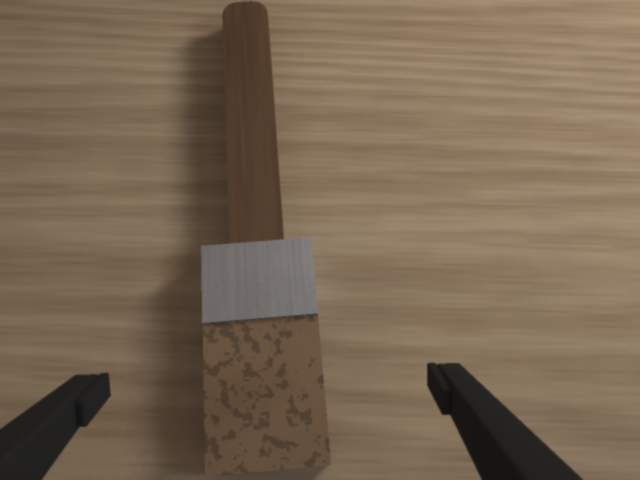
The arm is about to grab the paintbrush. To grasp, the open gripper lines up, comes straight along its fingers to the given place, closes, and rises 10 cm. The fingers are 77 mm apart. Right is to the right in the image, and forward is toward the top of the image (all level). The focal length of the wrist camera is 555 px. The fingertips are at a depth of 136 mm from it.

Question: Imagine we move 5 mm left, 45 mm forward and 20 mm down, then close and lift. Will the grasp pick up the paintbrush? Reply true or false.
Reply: false
